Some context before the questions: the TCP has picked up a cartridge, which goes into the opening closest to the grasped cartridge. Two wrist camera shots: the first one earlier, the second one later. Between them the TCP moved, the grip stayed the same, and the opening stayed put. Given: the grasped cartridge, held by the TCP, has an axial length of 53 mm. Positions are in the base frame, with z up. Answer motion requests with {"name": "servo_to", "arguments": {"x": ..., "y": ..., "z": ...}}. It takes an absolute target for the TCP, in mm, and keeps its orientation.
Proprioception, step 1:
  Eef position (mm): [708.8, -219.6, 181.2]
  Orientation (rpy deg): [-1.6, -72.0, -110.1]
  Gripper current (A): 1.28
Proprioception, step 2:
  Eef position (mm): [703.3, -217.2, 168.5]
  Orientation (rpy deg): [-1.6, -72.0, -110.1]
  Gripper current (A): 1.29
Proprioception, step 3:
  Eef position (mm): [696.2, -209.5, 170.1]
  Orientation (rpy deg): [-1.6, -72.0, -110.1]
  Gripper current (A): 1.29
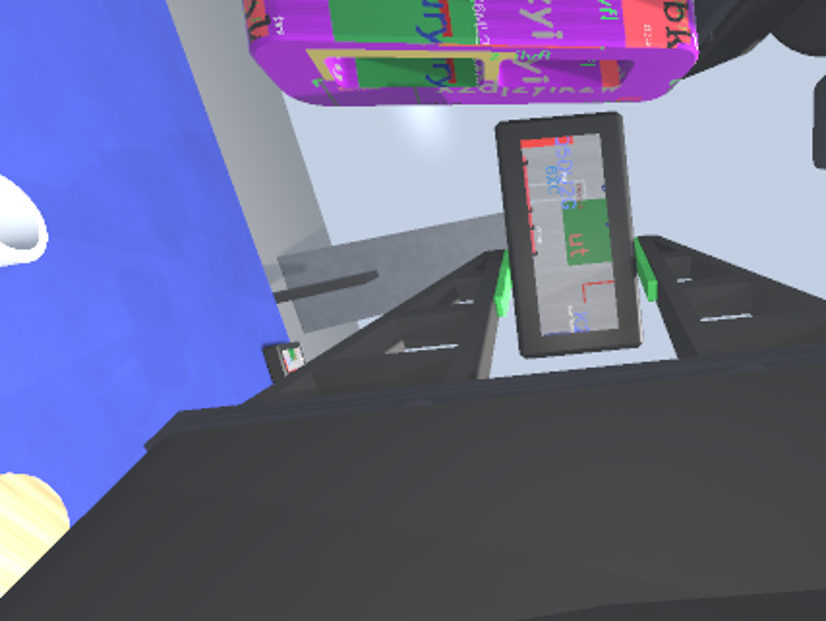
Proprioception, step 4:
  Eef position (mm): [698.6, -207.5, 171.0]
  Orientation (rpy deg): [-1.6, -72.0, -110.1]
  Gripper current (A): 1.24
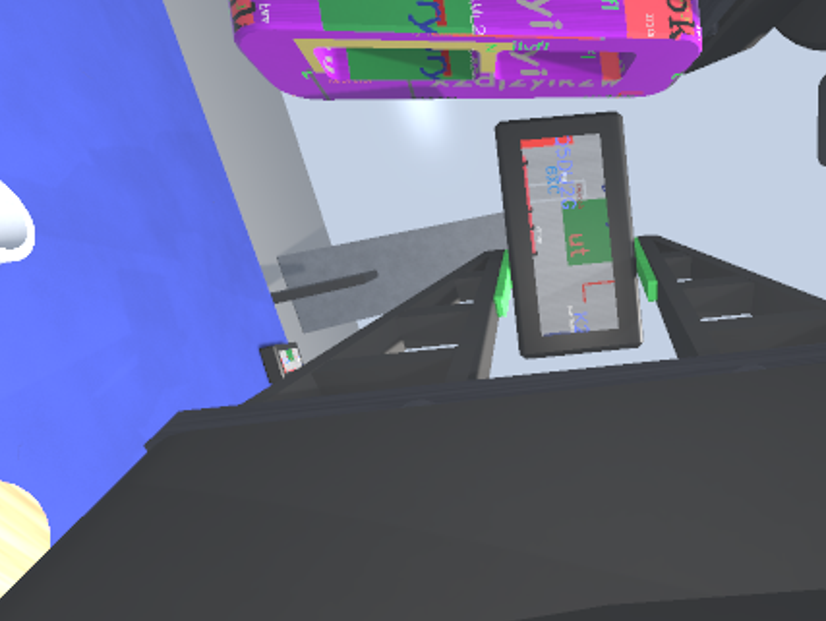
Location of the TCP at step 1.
[708.8, -219.6, 181.2]
